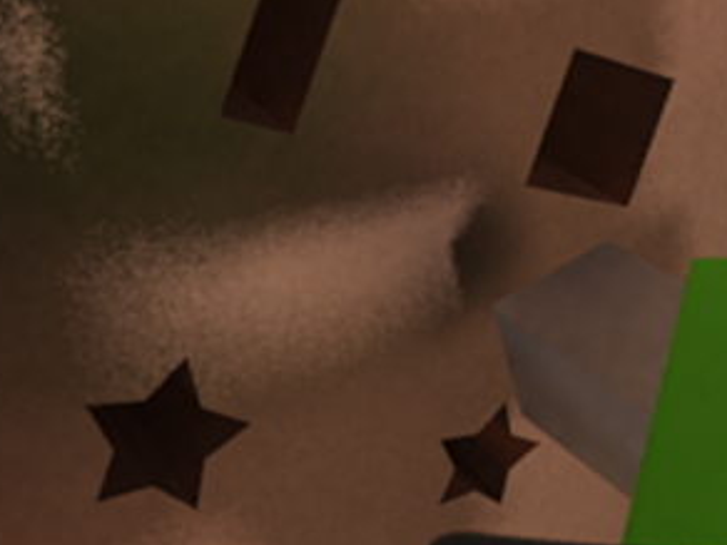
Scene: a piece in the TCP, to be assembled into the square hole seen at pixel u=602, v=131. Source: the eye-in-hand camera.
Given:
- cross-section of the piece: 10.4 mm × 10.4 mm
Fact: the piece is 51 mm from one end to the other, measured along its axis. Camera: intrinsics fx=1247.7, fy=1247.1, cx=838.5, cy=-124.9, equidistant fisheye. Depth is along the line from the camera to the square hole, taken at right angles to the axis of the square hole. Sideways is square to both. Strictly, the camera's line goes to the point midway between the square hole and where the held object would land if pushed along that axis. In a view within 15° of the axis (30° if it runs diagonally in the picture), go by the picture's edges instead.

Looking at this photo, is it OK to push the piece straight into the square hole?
Not yet. Roll the piece 35.8° clockwise, as seen from its back end. Shift the piece 14.2 mm toward the top of the picture. Then slide it straight in.
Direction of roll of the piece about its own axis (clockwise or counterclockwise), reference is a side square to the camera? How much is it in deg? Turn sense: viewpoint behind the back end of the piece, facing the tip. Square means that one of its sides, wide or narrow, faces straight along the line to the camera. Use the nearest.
32.6° clockwise
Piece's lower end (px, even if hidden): (558, 324)
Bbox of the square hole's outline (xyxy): [524, 47, 675, 207]
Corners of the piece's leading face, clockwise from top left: (496, 303), (596, 248), (615, 342), (521, 398)
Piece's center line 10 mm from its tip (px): (647, 385)
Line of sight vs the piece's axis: 46.3°
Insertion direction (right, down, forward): [-0.74, -0.17, 0.64]
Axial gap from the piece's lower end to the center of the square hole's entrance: 6.2 mm
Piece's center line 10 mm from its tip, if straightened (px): (648, 385)
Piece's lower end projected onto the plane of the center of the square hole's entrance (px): (510, 289)
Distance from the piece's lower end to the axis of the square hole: 14.2 mm
